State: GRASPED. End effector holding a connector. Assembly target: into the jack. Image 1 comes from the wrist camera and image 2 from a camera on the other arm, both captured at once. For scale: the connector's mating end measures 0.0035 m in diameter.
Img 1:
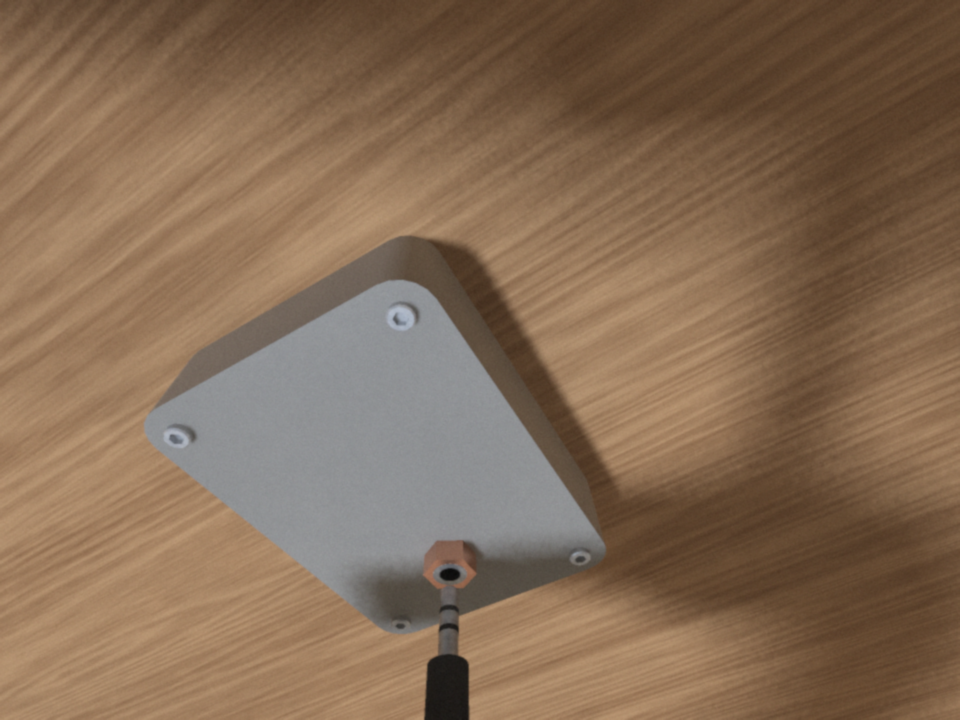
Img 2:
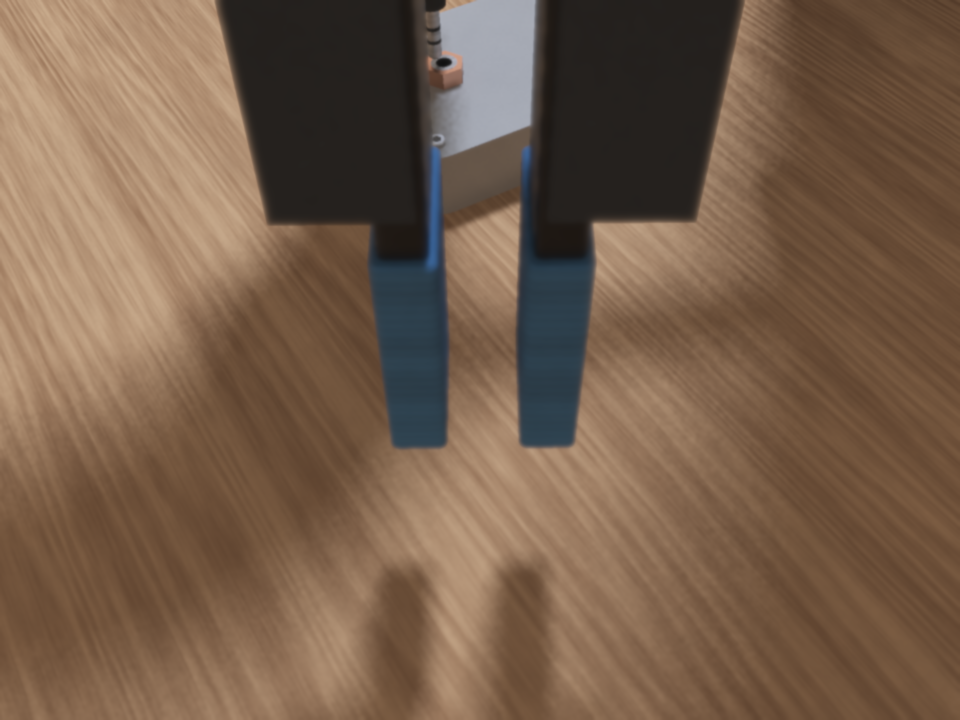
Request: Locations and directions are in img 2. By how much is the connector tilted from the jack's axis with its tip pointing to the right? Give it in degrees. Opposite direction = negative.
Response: -1
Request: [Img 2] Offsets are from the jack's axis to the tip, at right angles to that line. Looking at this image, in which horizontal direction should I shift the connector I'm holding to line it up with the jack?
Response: To the right.
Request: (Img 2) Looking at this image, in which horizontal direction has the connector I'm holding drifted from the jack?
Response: To the left.
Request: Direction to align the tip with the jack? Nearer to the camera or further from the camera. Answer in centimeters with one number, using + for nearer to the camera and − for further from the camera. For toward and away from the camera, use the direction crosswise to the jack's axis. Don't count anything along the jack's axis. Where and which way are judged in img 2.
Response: +0.03
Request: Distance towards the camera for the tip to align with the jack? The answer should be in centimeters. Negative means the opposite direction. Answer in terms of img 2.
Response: +0.03
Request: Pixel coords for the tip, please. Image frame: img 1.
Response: (449, 589)
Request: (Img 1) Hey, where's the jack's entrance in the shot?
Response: (449, 574)
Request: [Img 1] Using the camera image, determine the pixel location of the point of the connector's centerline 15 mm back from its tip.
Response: (447, 671)
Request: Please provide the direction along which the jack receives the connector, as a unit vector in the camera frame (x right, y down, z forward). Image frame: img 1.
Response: [-0.04, -0.55, 0.84]
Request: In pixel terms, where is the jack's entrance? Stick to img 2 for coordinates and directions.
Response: (443, 62)
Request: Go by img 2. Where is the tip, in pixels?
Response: (435, 56)
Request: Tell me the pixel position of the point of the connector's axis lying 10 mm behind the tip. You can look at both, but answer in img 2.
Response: (432, 19)
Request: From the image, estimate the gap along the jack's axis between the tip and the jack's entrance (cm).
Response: 0.18
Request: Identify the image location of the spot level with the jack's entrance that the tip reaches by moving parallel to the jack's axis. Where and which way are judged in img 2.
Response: (435, 62)
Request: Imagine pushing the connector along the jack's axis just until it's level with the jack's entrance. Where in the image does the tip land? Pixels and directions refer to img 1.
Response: (449, 581)
